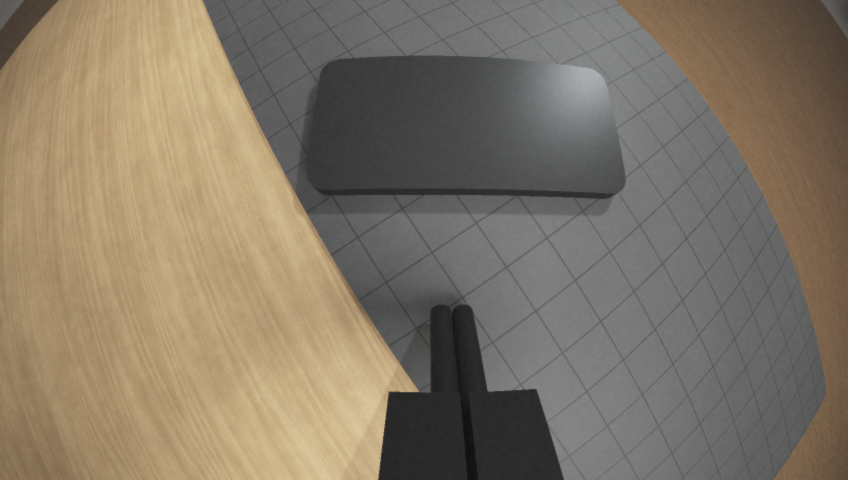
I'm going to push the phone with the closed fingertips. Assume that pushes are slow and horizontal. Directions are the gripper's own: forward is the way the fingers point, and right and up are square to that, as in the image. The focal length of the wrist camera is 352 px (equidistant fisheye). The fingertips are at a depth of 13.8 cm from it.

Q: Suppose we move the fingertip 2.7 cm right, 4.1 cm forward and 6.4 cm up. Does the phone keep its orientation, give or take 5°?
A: No

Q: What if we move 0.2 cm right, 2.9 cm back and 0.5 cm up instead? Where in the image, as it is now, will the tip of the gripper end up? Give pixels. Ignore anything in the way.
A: (463, 354)

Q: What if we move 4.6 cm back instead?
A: (459, 401)
